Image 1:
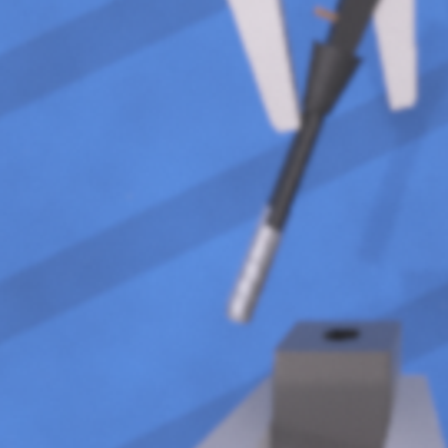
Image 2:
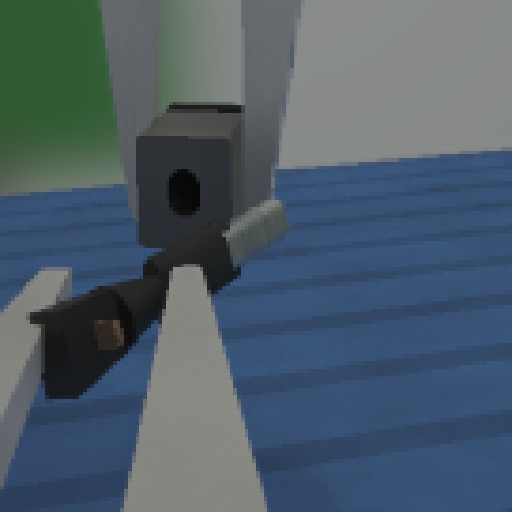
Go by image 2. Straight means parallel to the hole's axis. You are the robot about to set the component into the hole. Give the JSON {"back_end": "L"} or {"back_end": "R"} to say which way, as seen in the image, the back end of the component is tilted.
{"back_end": "L"}

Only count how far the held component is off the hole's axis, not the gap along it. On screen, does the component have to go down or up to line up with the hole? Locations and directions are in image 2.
Up

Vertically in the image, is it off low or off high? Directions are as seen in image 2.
Low

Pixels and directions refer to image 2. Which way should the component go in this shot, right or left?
It should go left.

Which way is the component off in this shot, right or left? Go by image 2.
It's off to the right.

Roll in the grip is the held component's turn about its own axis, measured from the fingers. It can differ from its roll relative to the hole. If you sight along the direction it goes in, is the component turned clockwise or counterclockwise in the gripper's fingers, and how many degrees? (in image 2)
Counterclockwise, 16 degrees

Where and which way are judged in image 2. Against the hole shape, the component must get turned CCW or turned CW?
CW

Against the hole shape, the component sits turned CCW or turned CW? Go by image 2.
CCW

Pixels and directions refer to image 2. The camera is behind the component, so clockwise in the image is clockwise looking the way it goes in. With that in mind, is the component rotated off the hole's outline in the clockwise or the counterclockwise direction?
It's rotated off in the counterclockwise direction.
